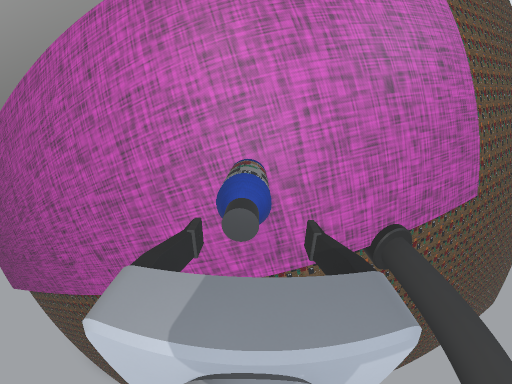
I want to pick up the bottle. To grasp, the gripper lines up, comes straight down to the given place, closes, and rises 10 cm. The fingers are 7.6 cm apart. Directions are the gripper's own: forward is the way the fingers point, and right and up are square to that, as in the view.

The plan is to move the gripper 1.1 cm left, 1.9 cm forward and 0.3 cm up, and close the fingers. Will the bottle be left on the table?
No.

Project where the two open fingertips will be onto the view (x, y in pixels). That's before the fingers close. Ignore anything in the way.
(195, 216) and (288, 218)

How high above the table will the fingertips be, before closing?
13.4 cm
